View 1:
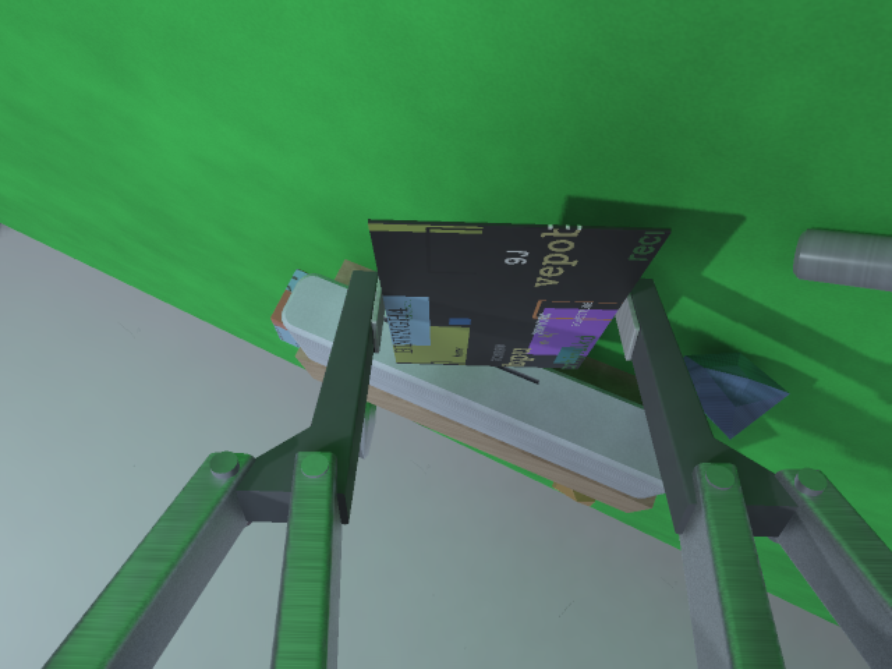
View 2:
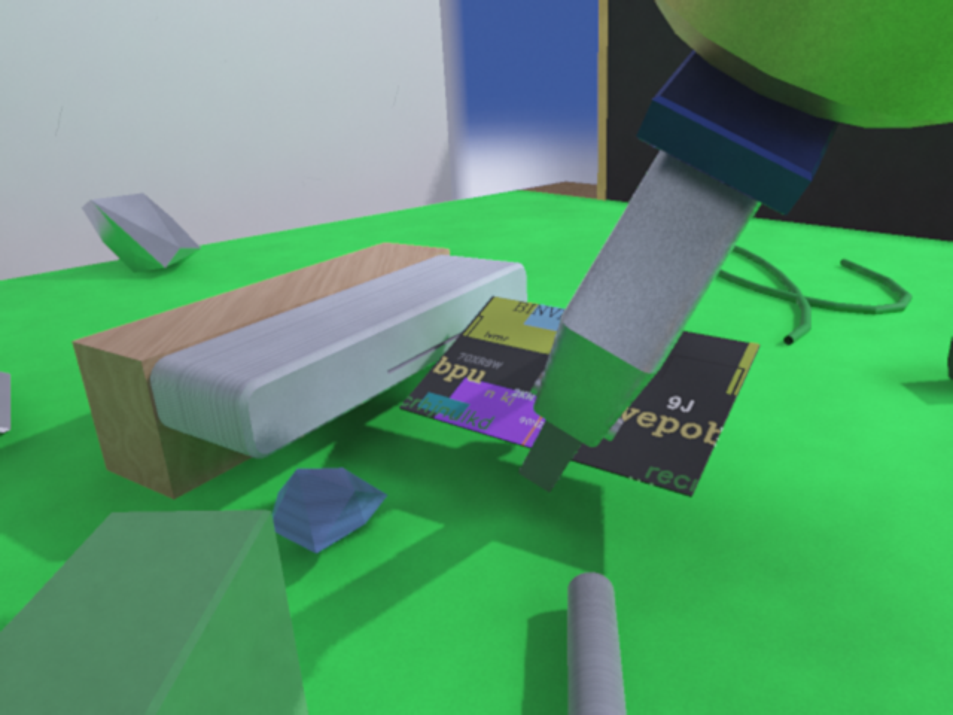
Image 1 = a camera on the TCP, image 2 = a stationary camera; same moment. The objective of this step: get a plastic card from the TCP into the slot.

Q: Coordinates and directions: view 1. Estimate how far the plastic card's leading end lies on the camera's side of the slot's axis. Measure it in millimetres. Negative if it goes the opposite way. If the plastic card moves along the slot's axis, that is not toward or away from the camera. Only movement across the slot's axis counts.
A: 6.9
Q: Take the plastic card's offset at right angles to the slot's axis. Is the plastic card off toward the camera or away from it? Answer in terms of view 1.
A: toward
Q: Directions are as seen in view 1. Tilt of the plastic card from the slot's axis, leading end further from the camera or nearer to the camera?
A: nearer
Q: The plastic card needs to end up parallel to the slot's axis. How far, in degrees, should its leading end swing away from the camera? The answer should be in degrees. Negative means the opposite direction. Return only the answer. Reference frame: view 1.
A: 2
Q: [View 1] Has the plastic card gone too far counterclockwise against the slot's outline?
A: Yes
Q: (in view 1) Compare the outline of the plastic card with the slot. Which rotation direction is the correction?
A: Clockwise
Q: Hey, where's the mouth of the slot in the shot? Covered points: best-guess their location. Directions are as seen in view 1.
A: (458, 349)
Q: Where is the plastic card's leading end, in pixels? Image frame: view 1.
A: (487, 364)
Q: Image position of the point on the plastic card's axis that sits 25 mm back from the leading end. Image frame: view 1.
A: (493, 337)
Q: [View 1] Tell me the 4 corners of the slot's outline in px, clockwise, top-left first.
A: (383, 316), (537, 379), (535, 383), (381, 320)
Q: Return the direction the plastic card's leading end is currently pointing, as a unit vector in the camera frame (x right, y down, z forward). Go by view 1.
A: [-0.01, 0.33, 0.94]
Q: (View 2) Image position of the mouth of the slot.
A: (441, 344)
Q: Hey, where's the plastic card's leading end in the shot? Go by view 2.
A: (448, 348)
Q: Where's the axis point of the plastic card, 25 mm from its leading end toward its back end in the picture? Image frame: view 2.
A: (518, 364)
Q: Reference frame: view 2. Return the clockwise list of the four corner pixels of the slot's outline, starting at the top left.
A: (389, 369), (484, 319), (484, 323), (389, 374)
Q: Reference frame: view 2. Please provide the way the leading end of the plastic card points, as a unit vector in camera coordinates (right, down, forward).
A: [-0.83, -0.20, 0.52]
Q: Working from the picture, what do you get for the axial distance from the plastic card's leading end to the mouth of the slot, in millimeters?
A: 11.3
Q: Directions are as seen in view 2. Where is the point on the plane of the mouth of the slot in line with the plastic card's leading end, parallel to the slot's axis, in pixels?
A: (420, 343)
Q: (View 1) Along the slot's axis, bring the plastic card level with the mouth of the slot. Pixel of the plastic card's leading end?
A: (485, 374)
